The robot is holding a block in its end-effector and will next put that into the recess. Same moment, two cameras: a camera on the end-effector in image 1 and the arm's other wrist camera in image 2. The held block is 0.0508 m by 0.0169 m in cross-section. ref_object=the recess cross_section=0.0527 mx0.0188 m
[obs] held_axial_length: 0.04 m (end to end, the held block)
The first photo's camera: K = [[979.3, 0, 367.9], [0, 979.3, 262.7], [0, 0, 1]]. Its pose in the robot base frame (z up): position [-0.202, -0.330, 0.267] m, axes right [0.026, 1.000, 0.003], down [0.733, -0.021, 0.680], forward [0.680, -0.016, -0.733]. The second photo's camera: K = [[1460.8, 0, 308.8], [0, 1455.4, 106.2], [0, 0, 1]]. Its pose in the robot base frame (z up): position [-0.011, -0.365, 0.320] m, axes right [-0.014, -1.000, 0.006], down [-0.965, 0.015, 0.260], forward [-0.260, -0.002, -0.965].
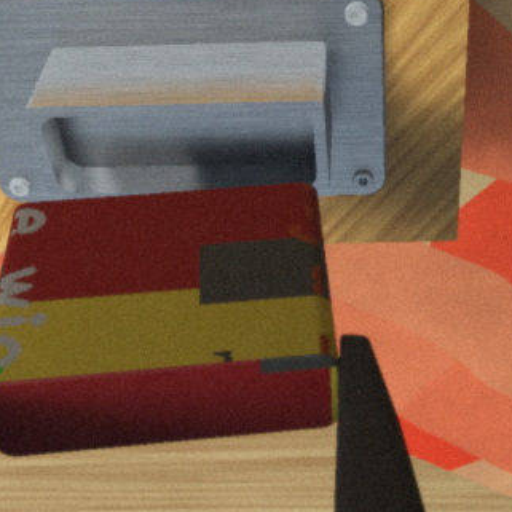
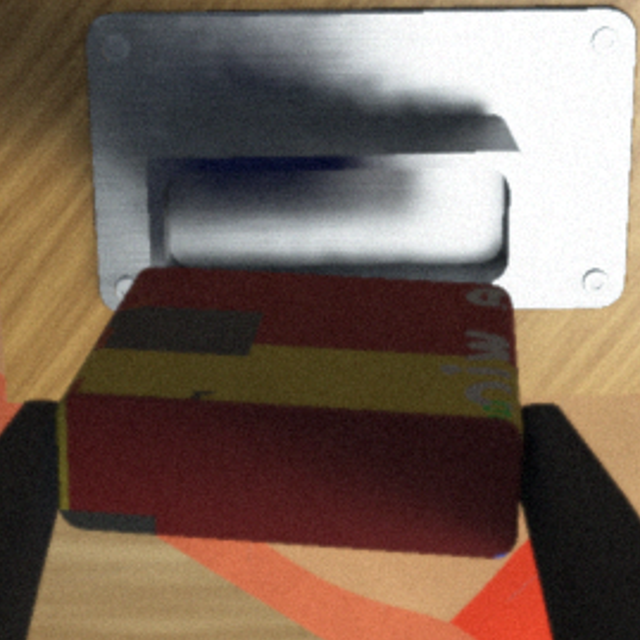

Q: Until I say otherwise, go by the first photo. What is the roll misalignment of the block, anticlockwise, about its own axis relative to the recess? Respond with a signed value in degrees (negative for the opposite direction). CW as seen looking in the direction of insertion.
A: -1.5

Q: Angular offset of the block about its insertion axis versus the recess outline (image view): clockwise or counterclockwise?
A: clockwise

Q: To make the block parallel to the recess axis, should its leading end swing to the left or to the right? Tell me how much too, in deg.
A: 6.4 degrees right

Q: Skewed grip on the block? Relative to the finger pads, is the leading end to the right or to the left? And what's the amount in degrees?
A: 6.7 degrees left

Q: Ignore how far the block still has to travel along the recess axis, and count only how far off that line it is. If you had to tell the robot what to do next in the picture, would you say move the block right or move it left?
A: I'd say move it left.

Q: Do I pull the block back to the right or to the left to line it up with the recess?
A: left

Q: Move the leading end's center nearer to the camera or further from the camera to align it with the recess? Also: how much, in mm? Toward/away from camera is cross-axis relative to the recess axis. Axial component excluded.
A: 5.3 mm further

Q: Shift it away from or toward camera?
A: Away
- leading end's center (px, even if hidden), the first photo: [172, 228]
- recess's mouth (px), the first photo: [181, 154]
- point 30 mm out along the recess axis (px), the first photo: [158, 256]
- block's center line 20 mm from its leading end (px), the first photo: [169, 311]
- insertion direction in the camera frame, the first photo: [0.00, -0.68, 0.73]
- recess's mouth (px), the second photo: [337, 228]
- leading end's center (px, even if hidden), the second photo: [321, 332]
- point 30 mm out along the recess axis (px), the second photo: [342, 306]
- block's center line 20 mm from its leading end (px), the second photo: [304, 397]
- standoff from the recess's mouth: 27.9 mm
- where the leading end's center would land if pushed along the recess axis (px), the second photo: [318, 257]
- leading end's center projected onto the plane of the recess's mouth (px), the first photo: [193, 134]

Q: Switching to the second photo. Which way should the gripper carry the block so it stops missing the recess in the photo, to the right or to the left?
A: It should carry it to the right.

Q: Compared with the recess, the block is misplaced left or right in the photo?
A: Left
